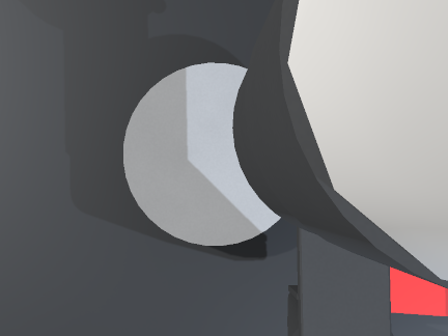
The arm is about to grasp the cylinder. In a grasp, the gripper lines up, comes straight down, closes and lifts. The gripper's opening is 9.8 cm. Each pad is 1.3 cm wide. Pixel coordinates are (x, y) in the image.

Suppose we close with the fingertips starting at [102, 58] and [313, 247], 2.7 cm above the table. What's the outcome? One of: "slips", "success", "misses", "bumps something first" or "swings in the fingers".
misses
